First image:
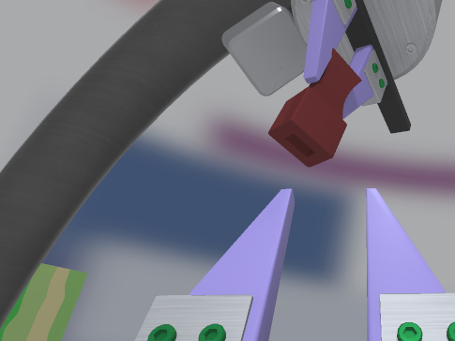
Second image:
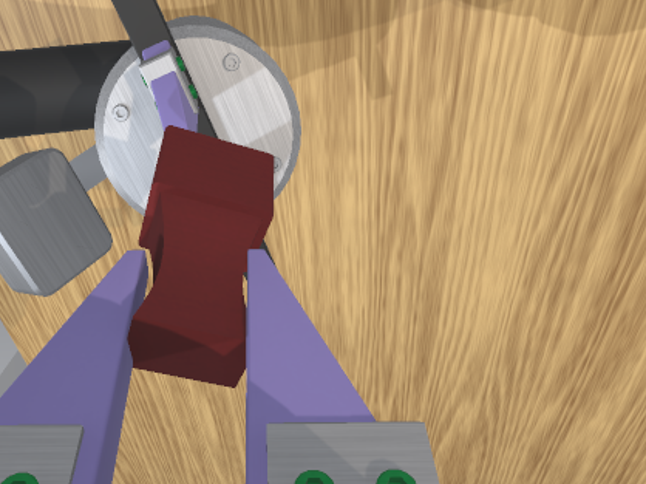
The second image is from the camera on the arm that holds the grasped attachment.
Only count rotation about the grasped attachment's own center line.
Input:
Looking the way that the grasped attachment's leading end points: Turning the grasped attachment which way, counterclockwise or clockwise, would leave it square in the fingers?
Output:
counterclockwise
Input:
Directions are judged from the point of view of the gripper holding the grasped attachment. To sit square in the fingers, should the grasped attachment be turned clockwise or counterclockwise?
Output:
counterclockwise
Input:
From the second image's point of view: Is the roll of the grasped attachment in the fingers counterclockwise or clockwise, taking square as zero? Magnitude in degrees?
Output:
18 degrees clockwise
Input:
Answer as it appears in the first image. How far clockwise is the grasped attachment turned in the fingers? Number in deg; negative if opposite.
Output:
-18
